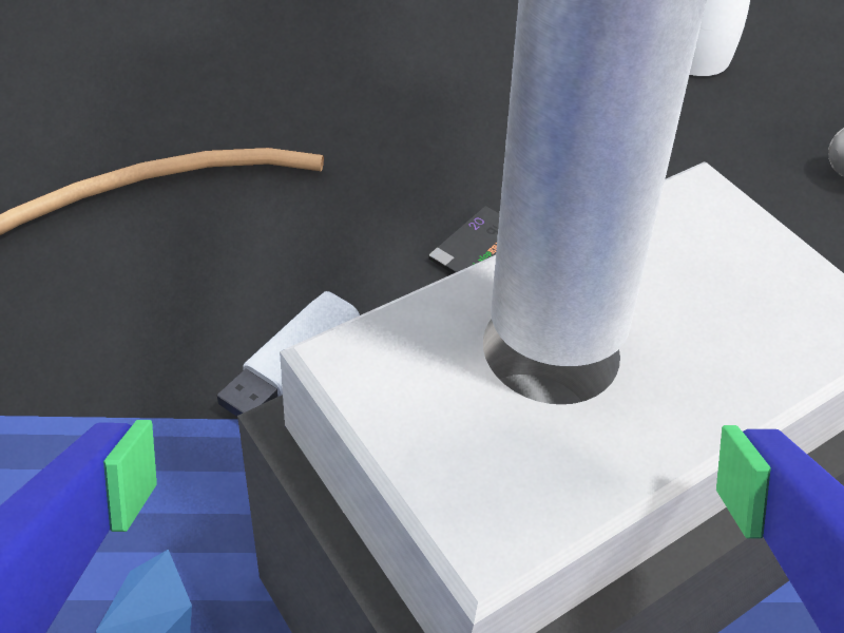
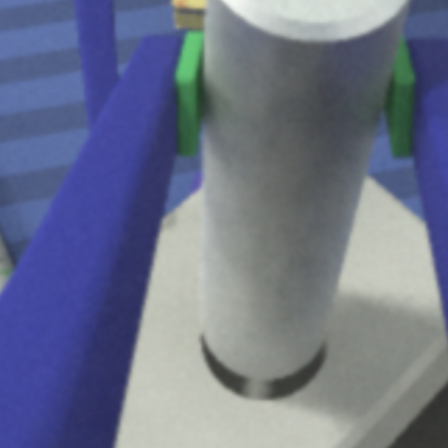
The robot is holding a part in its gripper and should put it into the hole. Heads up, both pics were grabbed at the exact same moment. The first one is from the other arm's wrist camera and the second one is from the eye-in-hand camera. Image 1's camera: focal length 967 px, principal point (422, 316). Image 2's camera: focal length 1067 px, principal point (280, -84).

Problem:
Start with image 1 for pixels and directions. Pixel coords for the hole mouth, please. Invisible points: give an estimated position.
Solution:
(551, 348)

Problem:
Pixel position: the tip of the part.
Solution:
(559, 321)

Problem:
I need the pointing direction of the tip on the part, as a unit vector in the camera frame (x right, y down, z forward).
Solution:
[-0.01, 0.72, 0.70]

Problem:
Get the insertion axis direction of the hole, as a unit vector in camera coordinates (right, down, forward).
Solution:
[-0.07, 0.65, 0.75]

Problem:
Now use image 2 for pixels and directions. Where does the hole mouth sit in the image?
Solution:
(265, 335)

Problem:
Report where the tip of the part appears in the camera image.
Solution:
(263, 316)

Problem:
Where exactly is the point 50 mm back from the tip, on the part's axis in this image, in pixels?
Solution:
(280, 188)

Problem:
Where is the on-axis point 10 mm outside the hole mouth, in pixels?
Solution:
(264, 311)

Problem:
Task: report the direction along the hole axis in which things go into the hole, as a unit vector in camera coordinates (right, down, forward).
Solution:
[0.00, 0.72, 0.70]

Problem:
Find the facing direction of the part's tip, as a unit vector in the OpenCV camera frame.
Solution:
[-0.06, 0.66, 0.74]

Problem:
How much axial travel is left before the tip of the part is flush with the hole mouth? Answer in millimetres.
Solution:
7.6 mm

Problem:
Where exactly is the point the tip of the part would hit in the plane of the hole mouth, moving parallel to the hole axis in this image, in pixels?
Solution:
(264, 334)

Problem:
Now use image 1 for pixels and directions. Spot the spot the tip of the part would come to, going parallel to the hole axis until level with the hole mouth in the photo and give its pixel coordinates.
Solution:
(552, 349)

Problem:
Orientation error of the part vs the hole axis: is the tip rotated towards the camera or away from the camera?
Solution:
towards

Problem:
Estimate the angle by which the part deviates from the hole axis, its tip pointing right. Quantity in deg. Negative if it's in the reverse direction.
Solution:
4
